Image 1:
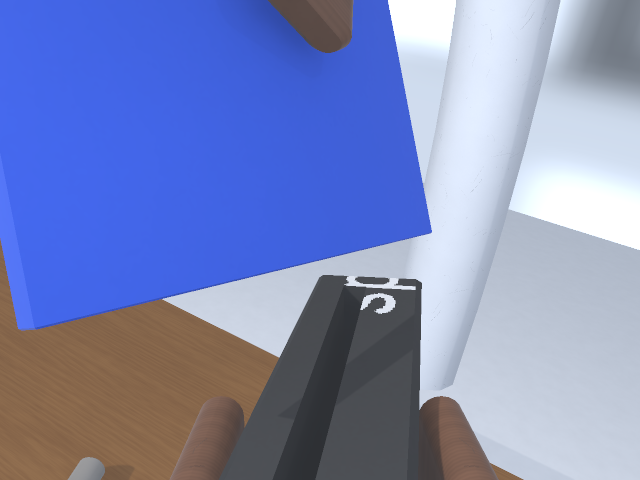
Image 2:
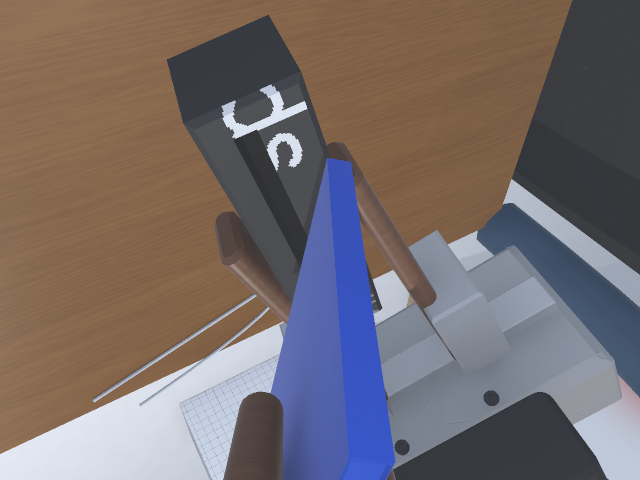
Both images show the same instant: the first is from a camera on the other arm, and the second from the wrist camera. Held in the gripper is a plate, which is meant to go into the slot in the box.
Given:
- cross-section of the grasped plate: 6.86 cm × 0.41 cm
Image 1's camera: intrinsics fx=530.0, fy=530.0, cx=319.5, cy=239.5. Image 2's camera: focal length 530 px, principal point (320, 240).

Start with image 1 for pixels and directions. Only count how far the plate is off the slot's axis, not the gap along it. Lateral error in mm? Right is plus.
-3.7 mm
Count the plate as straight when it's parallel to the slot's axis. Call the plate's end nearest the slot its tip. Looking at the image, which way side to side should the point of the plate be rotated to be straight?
Left
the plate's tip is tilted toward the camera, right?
yes
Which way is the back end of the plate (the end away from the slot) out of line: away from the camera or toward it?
Away from the camera
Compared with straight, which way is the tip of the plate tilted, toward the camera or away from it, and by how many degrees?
Toward the camera, 18°
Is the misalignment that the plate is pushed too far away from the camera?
Yes
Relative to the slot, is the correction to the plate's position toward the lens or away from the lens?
Toward the lens
